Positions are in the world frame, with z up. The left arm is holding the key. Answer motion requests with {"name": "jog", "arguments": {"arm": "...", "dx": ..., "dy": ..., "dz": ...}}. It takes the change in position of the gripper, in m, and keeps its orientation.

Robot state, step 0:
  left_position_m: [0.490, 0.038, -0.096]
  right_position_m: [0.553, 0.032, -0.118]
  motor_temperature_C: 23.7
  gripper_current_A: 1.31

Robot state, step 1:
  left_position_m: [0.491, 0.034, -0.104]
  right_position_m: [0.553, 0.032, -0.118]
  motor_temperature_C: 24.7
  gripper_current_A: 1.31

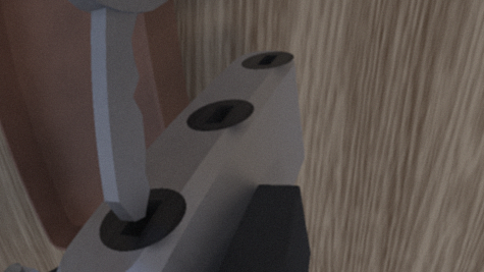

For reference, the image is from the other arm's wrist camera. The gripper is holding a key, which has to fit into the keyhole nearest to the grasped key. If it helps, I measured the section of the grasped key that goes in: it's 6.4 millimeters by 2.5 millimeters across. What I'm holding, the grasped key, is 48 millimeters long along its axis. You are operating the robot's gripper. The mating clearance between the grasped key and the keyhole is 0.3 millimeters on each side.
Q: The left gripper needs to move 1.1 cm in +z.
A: {"name": "jog", "arguments": {"arm": "left", "dx": 0.000, "dy": 0.000, "dz": 0.011}}
